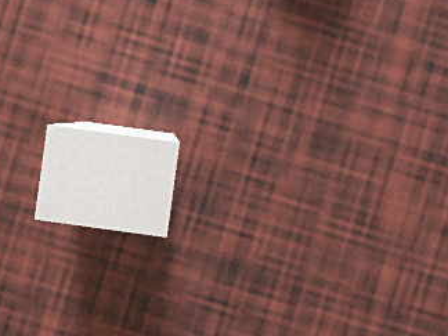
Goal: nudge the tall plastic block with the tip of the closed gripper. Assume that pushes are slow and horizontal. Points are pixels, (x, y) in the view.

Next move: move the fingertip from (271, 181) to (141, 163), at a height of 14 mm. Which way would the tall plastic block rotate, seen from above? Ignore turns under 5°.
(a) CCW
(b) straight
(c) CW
b
